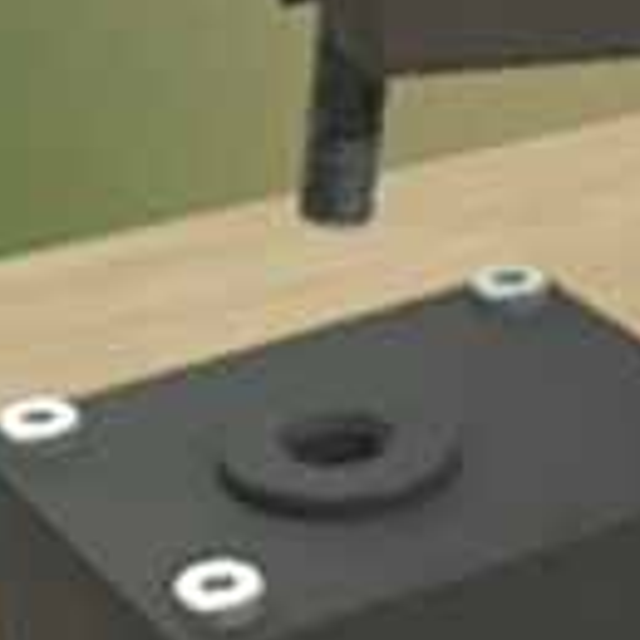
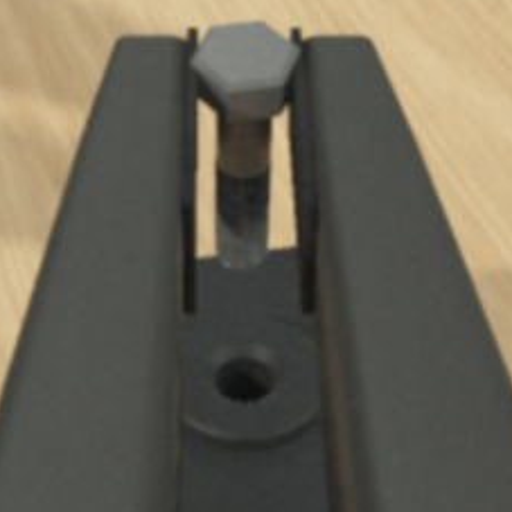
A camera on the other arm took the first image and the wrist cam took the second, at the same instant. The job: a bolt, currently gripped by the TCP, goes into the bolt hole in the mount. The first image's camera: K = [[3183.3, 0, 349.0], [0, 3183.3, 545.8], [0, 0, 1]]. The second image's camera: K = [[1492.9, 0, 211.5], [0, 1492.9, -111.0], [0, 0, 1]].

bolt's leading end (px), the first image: (334, 215)

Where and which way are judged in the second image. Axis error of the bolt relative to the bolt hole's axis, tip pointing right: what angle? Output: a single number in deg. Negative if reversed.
0
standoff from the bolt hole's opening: 18.8 mm
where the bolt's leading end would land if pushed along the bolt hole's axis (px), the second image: (240, 377)
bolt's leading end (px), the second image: (241, 249)
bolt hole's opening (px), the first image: (337, 438)
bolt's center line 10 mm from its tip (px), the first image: (348, 87)
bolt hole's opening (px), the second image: (244, 372)

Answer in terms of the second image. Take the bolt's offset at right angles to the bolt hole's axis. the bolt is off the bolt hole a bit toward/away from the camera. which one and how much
toward, 0.8 mm
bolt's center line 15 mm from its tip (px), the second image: (243, 152)
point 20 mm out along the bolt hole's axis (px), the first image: (321, 200)

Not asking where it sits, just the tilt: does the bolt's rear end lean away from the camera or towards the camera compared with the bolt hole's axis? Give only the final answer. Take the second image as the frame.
towards
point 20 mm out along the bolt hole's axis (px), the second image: (246, 235)
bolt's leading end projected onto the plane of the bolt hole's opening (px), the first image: (349, 438)

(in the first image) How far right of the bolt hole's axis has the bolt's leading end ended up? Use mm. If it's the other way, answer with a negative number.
0.9
